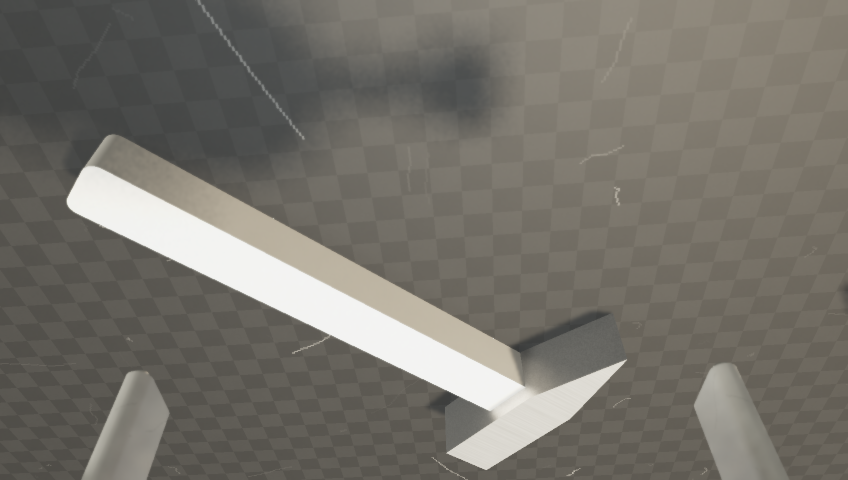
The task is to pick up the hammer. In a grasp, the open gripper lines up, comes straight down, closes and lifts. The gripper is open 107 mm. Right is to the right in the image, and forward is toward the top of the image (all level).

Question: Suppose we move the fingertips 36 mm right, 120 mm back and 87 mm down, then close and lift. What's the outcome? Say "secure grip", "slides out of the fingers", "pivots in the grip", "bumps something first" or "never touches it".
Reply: secure grip

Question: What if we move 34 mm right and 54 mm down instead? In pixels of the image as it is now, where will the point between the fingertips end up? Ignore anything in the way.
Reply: (555, 217)

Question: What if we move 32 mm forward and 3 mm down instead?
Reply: (431, 258)

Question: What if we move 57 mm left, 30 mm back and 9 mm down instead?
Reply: (194, 430)
